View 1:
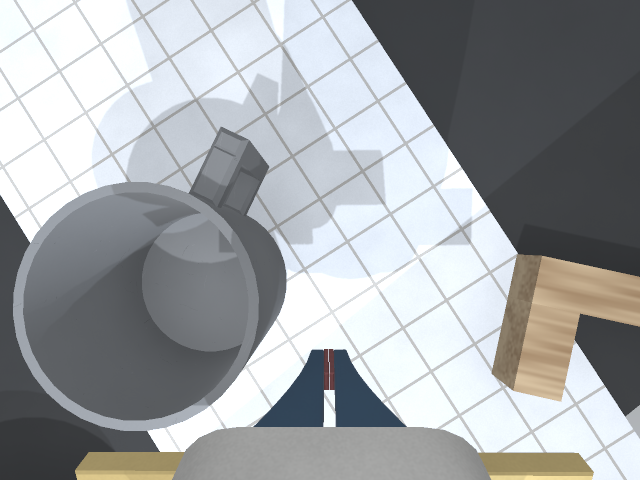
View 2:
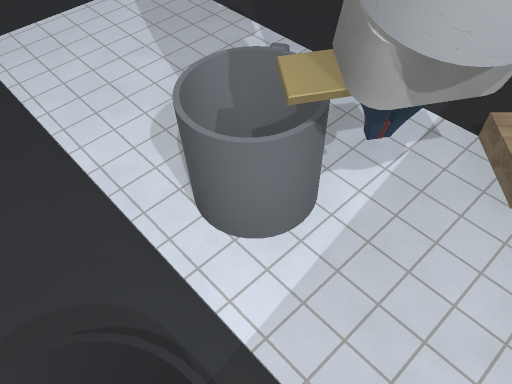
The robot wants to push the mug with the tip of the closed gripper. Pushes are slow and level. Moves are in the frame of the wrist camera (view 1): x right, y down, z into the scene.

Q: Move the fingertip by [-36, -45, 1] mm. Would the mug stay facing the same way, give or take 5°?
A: No.

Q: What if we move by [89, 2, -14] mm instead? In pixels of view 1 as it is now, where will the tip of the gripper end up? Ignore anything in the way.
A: [578, 375]

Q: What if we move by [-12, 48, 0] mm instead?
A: [298, 476]

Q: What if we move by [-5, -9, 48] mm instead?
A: [317, 310]

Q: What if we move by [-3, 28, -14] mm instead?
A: [322, 445]

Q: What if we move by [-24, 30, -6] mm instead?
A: [266, 440]

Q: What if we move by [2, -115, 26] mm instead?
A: [330, 94]

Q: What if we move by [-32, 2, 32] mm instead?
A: [262, 339]
